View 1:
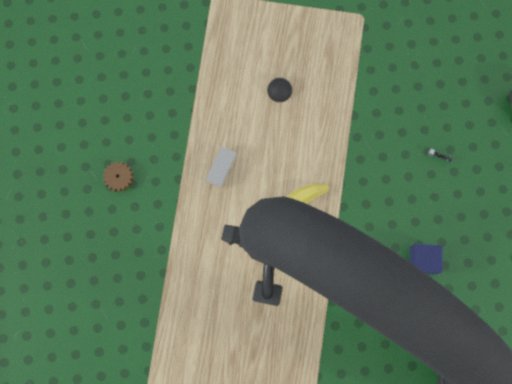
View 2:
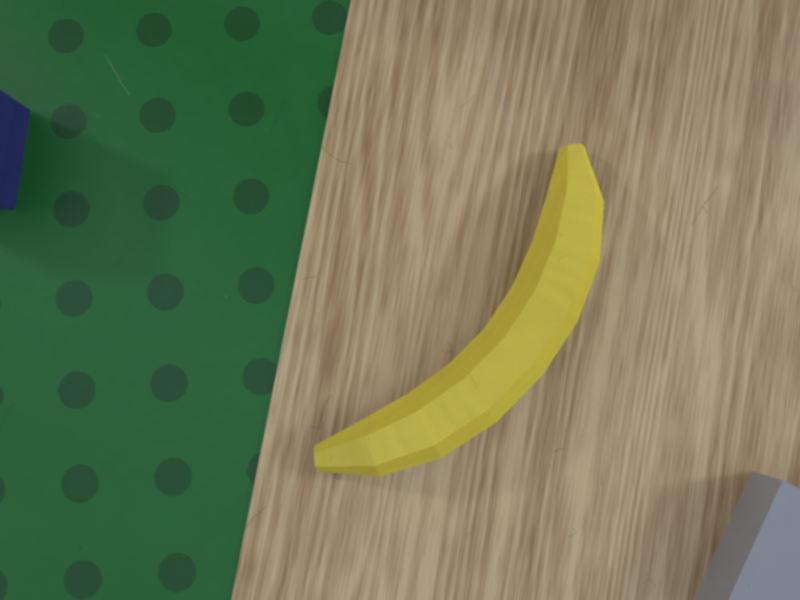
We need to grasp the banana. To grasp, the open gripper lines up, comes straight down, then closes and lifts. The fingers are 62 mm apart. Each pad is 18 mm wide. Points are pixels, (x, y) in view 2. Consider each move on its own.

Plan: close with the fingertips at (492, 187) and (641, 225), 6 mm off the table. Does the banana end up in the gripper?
Yes.

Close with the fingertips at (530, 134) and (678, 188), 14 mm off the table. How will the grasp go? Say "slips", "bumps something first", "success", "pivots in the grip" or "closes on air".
slips

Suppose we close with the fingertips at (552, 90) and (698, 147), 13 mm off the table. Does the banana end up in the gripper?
No.

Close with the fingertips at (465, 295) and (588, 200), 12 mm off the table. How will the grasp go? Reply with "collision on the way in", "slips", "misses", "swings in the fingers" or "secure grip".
collision on the way in

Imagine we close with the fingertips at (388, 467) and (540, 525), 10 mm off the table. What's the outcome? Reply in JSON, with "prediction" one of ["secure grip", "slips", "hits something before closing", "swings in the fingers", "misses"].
{"prediction": "hits something before closing"}
